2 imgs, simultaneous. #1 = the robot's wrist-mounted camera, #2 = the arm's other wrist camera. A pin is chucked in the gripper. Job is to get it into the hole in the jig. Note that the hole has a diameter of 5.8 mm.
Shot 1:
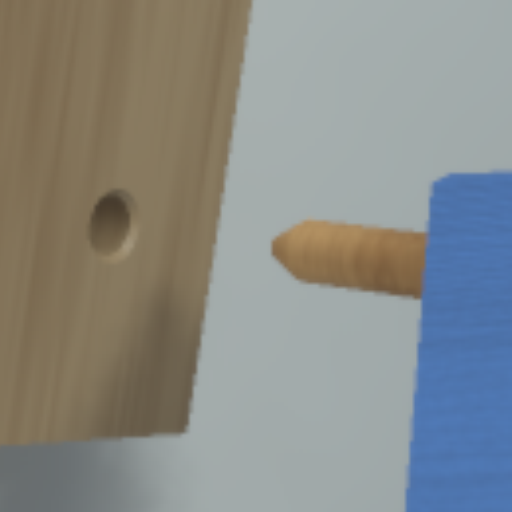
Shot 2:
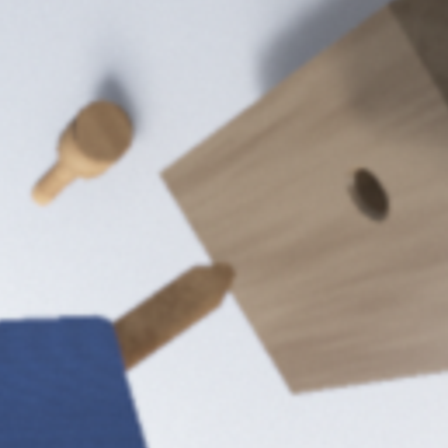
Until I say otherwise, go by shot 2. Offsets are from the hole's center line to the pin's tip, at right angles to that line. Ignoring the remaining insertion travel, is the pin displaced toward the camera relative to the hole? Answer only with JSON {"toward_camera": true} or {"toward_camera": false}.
{"toward_camera": false}

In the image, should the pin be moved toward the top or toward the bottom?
Bottom

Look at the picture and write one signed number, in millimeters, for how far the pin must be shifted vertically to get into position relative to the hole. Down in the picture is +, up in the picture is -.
+1.2 mm

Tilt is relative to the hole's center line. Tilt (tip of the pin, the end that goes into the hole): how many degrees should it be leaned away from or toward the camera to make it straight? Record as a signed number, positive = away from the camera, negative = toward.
3°

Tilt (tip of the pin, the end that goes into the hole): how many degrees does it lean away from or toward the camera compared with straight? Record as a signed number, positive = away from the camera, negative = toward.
-3°
